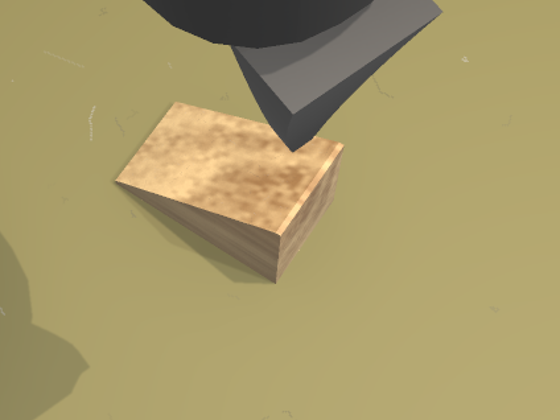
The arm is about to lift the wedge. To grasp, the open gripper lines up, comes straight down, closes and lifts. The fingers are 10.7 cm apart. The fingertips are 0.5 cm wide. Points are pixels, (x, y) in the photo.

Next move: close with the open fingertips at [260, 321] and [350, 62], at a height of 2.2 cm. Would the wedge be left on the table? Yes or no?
No
